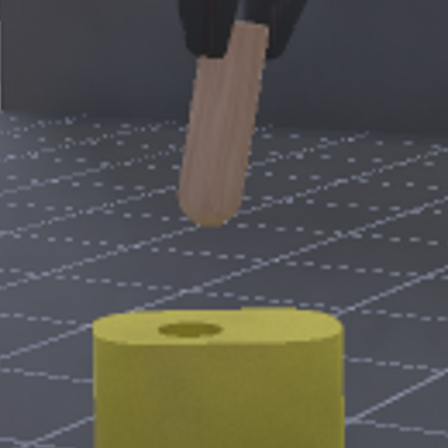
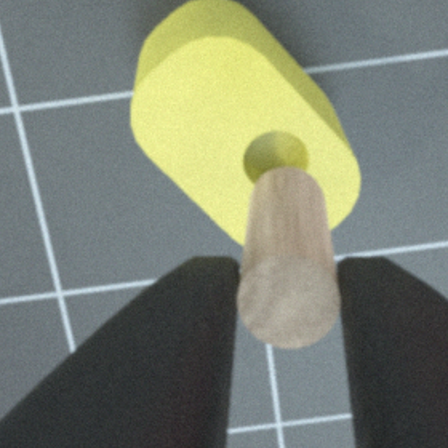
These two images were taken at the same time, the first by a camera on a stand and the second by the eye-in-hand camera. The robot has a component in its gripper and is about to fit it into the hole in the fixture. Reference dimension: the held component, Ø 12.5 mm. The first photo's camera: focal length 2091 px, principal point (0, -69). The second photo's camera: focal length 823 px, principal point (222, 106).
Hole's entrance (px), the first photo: (190, 329)
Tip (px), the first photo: (205, 224)
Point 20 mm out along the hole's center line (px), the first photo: (187, 228)
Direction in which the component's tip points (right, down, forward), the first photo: [-0.15, 0.99, 0.05]
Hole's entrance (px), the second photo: (275, 161)
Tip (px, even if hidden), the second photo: (287, 192)
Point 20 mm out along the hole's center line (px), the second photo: (287, 210)
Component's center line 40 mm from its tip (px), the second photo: (288, 301)
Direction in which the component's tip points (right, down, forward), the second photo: [0.07, -0.23, 0.97]
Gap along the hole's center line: 21.1 mm
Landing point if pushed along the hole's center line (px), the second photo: (274, 142)
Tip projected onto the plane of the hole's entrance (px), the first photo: (207, 332)
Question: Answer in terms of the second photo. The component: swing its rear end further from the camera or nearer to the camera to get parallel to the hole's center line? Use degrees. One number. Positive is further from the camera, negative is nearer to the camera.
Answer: 9
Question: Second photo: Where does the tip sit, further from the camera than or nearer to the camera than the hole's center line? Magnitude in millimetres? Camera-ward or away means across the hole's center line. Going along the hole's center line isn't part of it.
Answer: Nearer, 4.1 mm
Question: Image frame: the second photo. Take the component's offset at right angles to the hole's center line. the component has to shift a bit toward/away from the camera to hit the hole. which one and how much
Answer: away, 4.1 mm
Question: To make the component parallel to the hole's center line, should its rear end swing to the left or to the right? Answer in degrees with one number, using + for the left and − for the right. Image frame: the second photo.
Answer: -4
